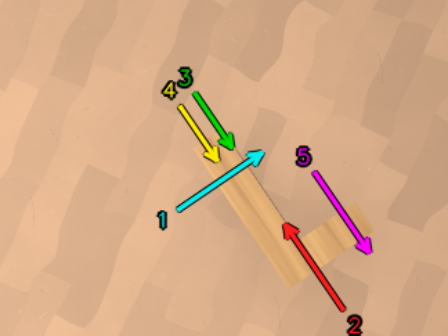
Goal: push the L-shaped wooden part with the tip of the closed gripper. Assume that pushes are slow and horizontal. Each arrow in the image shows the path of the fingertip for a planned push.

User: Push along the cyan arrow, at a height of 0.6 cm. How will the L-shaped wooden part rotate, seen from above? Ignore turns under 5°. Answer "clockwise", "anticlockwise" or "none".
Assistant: clockwise
